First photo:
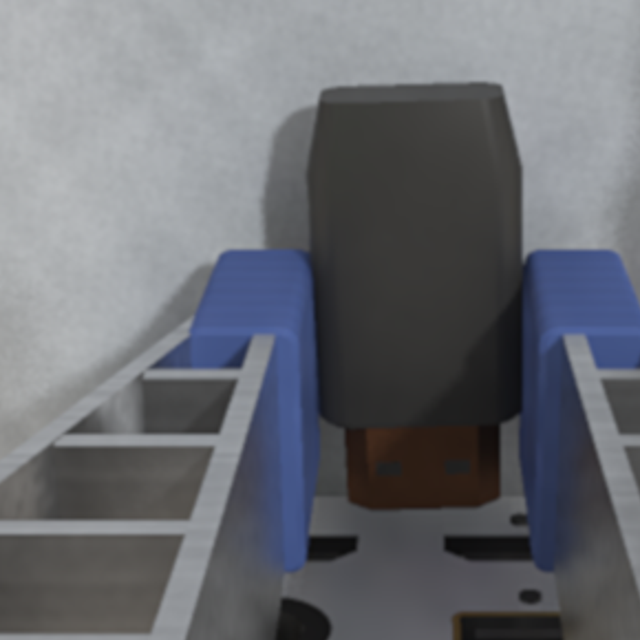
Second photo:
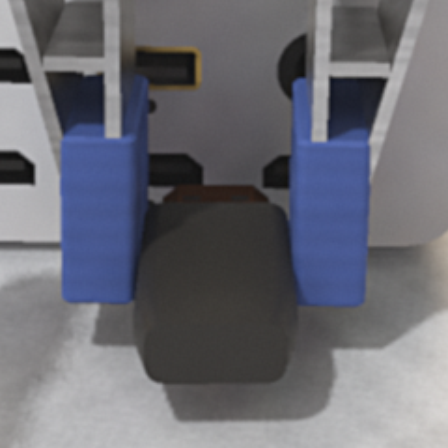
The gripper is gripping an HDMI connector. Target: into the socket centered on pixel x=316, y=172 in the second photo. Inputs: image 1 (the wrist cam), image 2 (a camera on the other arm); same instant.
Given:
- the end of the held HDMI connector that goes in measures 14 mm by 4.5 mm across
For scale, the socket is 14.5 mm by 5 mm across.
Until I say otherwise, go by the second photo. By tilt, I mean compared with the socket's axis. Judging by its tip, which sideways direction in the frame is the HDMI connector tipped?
Left
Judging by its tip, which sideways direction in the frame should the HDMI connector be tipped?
Right
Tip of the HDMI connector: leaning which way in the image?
Left
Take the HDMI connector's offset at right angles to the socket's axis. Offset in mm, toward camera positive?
-2.0 mm
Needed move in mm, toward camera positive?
2.0 mm
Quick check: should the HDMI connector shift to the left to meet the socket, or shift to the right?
It should shift to the right.
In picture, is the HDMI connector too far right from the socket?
No
